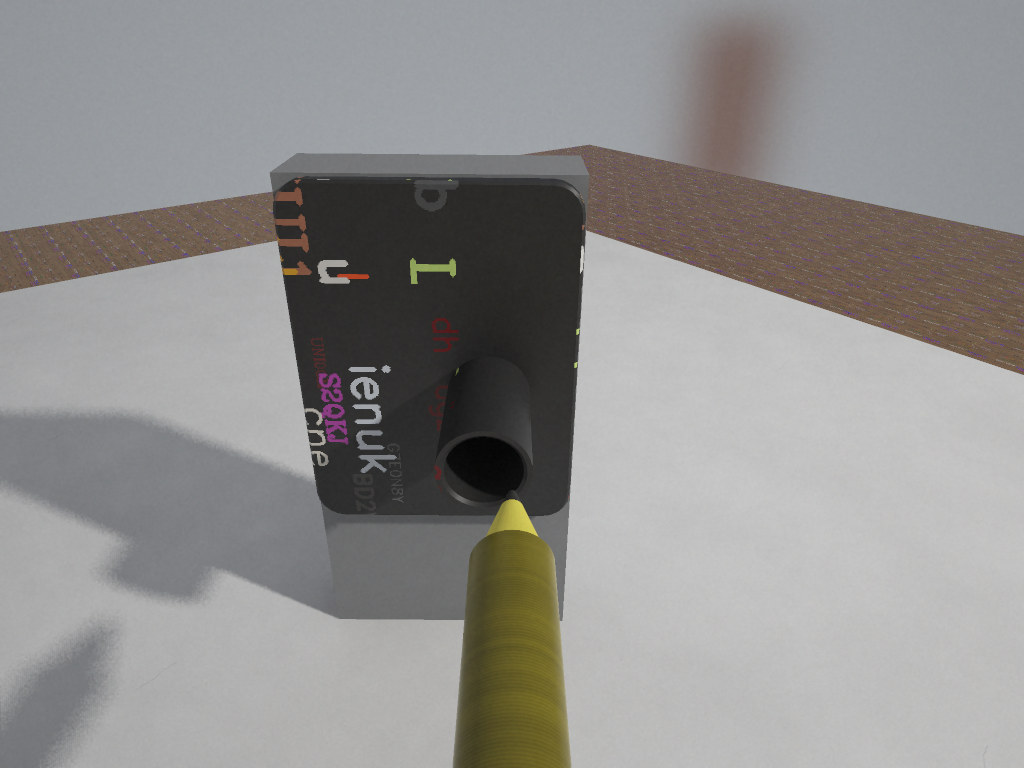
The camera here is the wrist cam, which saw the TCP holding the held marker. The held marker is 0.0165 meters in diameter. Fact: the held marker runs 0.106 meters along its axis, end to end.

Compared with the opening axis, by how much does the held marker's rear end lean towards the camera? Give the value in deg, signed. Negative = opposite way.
+2

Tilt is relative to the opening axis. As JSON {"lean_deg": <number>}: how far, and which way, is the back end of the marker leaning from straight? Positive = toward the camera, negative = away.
{"lean_deg": 2}

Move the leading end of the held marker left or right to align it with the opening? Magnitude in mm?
Left, 6.8 mm

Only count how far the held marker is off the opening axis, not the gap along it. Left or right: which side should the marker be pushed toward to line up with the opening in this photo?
left

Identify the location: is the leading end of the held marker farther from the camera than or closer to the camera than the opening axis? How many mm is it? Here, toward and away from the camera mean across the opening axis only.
Closer, 10.7 mm

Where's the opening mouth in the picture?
[483, 472]

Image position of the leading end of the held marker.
[512, 492]

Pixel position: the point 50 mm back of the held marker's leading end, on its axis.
[512, 681]

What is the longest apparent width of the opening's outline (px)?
81 px

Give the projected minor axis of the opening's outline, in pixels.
65 px

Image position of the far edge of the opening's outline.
[482, 504]

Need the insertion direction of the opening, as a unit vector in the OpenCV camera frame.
[0.00, -0.48, 0.88]

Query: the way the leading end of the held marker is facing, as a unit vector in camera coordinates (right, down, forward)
[0.00, -0.45, 0.89]

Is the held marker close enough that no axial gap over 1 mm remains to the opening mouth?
No

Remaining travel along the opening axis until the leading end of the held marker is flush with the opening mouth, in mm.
21.7 mm

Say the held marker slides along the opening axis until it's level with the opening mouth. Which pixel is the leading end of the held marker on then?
[512, 438]

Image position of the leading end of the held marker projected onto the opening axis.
[480, 529]

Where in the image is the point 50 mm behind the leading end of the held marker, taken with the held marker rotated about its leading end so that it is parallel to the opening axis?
[511, 689]
